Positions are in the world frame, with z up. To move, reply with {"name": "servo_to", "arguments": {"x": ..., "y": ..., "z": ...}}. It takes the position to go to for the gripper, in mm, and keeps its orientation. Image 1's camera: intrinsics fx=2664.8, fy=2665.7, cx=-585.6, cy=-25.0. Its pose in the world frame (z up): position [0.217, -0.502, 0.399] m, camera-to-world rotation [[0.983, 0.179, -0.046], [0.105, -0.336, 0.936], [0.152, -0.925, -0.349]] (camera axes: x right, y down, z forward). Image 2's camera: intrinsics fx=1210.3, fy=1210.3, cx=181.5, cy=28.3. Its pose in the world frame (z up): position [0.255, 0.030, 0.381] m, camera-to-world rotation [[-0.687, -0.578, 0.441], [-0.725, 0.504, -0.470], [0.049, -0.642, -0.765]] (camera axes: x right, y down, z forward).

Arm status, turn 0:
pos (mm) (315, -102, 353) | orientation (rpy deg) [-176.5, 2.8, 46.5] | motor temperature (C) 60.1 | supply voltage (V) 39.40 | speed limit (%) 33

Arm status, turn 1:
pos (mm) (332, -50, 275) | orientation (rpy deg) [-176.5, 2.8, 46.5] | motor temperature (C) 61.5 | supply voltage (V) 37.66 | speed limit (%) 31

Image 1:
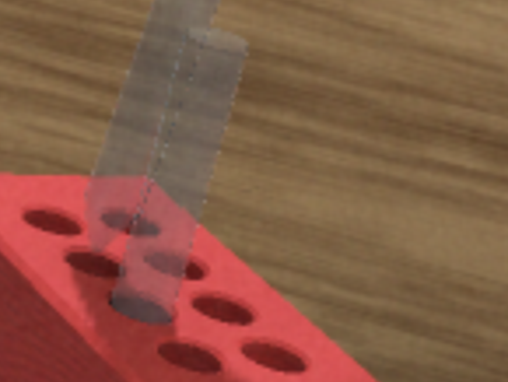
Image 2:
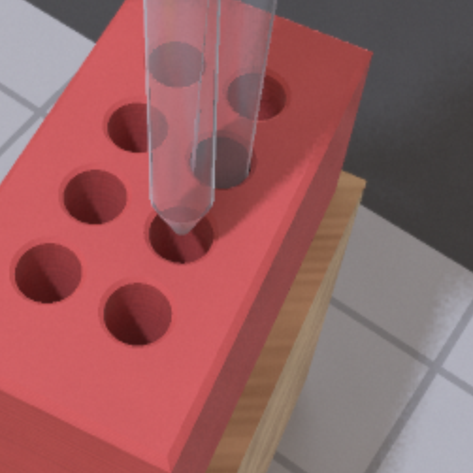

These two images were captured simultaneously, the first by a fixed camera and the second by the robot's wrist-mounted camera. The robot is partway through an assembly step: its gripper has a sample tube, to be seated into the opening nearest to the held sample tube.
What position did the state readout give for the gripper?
(332, -50, 275)
